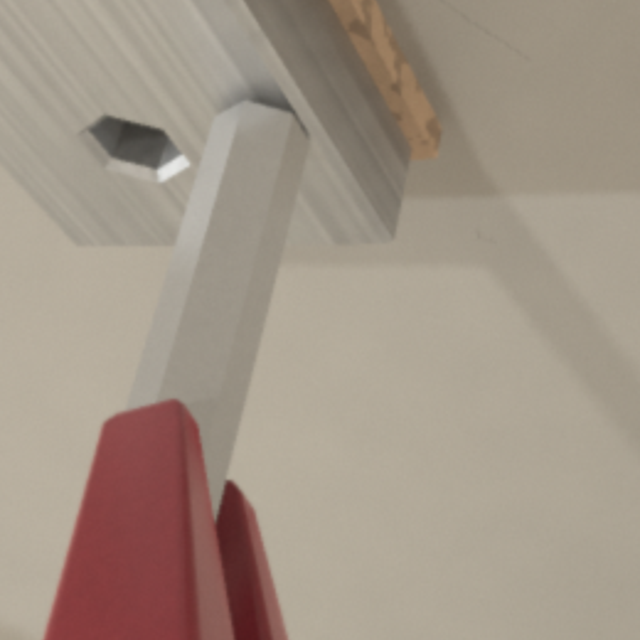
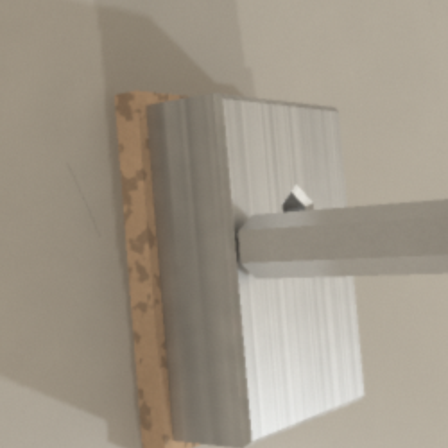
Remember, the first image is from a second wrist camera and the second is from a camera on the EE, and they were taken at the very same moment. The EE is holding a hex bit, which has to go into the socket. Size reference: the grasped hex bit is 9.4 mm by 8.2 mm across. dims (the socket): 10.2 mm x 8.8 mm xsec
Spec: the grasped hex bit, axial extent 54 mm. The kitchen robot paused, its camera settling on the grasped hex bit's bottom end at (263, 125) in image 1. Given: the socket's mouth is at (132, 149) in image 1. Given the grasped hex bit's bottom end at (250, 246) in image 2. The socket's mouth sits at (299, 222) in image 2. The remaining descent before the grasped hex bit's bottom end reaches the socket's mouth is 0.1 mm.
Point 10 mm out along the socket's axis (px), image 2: (361, 218)
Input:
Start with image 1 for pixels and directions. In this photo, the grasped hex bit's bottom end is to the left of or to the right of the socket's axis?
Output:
Right
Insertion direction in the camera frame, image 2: [-0.72, 0.09, 0.69]
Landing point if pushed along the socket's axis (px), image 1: (263, 124)
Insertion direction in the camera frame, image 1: [0.26, -0.79, 0.56]
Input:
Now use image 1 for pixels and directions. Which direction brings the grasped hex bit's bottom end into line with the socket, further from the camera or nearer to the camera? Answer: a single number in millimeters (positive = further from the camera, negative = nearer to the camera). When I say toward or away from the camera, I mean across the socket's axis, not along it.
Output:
12
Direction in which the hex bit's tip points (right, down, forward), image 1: [0.26, -0.79, 0.56]
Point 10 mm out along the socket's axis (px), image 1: (104, 232)
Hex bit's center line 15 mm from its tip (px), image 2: (350, 241)
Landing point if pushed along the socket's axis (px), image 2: (249, 246)
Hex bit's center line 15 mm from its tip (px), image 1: (225, 262)
